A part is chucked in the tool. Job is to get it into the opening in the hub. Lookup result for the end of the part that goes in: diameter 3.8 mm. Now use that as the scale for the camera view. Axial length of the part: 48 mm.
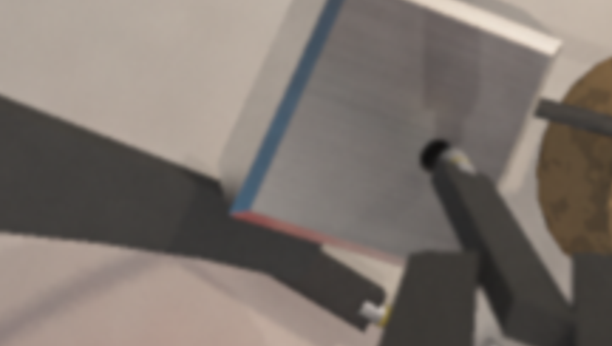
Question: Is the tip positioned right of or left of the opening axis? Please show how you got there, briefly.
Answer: Tip at (452, 164), opening at (436, 156)
Gap along the axis ≈ 2.9 mm
Pushed straight in, it lands at (445, 155)
Its miss has a component of 9.5 px right
Scale that way ≈ 7.49 px/mm
Offset = 9.5 / 7.49 = 1.3 mm
=> Right
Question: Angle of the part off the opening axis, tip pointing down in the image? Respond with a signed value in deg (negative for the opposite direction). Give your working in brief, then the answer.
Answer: Tip at (452, 164)
30 mm back along its center line: (500, 253)
If it were straight, that would be at (538, 289)
The difference has a component of 40.6 px up in the image
At about 9.86 px/mm, that's 40.6 / 9.86 = 4.1 mm
Its back end leans asin(4.1 / 30) = 8° that way, so its tip points down in the image
=> +8
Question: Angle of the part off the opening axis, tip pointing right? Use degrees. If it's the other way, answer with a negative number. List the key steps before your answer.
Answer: Tip at (452, 164)
30 mm back along its center line: (500, 253)
If it were straight, that would be at (538, 289)
The difference has a component of 36.6 px left
At about 9.23 px/mm, that's 36.6 / 9.23 = 4.0 mm
Its back end leans asin(4.0 / 30) = 8° that way, so its tip points right
=> +8
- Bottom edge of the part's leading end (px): (452, 180)
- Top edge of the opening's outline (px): (436, 139)
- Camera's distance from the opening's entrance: 16.9 cm
